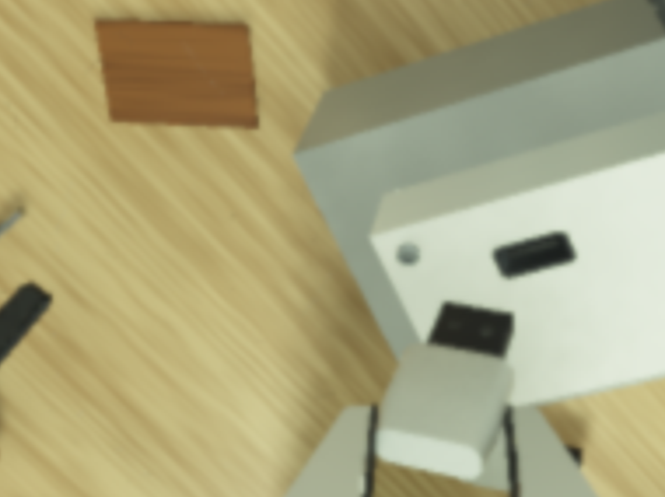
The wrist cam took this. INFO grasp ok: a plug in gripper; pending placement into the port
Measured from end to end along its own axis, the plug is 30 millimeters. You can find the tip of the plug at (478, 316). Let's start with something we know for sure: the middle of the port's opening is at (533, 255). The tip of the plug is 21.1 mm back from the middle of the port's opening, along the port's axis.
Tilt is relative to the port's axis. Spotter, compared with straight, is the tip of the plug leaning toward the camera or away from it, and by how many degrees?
Toward the camera, 3°
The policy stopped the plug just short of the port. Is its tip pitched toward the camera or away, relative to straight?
Its tip is pitched toward the camera.
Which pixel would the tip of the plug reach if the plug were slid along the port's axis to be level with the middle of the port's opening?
(489, 243)
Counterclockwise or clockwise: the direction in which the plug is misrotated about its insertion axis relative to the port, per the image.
clockwise
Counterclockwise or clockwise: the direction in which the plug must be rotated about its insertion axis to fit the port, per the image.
counterclockwise
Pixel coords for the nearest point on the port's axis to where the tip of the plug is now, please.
(528, 329)
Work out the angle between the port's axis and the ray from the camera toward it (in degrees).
35°
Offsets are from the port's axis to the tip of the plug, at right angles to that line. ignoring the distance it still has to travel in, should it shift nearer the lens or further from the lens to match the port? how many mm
further from the lens, 1.4 mm
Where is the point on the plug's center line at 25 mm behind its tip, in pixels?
(436, 428)
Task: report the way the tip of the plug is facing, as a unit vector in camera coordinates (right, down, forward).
[0.27, -0.44, 0.85]
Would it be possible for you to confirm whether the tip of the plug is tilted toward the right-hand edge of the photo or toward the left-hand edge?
It is tilted toward the right-hand edge.
